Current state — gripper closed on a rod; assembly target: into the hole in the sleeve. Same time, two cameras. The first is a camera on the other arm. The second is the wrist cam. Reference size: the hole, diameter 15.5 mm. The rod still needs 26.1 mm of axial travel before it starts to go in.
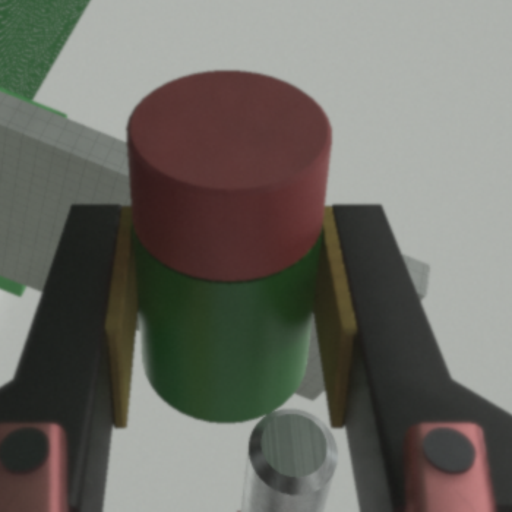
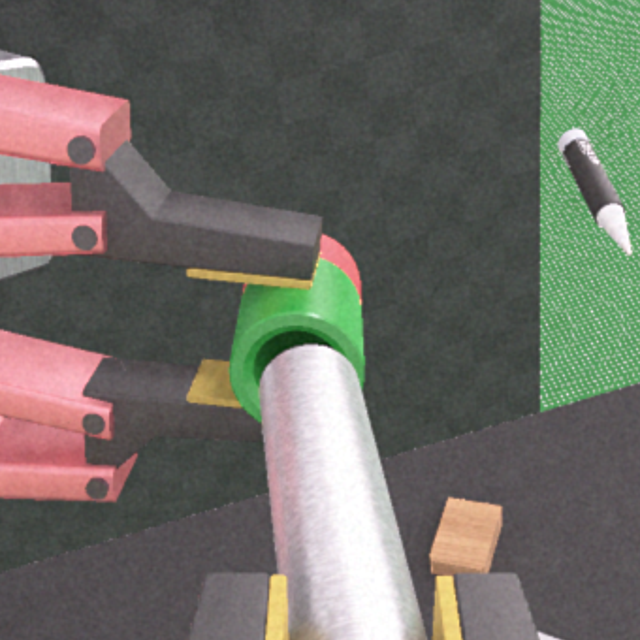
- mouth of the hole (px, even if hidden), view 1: (224, 352)
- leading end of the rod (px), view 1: (294, 444)
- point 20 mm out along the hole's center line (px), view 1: (222, 433)
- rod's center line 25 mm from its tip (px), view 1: (281, 508)
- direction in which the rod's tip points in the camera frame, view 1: [0.02, -0.73, -0.68]
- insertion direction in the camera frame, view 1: [0.00, -0.80, -0.60]
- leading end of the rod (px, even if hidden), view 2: (308, 384)
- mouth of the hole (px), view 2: (296, 375)
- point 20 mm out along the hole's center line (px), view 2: (292, 431)
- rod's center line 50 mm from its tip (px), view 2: (347, 600)
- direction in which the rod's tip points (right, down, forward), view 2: [-0.11, -0.55, 0.83]
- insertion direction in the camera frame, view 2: [0.00, -0.53, 0.85]
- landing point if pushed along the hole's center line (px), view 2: (311, 313)
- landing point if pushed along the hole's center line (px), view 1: (305, 342)

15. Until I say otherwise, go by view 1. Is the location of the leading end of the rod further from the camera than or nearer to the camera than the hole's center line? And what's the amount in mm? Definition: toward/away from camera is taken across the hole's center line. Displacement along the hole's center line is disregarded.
further, 3.1 mm

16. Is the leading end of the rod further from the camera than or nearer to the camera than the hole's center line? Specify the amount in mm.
further, 3.1 mm

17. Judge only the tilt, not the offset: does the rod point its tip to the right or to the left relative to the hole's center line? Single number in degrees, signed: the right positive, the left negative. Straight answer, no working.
2

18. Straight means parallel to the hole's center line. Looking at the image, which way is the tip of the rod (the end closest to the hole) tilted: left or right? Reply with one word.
right

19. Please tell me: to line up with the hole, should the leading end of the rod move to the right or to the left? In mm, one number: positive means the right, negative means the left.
-11.6

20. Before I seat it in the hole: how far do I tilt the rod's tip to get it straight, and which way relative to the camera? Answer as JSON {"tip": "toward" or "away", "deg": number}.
{"tip": "away", "deg": 6}

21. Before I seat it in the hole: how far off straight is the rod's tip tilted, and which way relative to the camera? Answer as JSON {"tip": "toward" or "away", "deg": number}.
{"tip": "toward", "deg": 6}

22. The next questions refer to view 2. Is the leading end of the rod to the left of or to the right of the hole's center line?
right
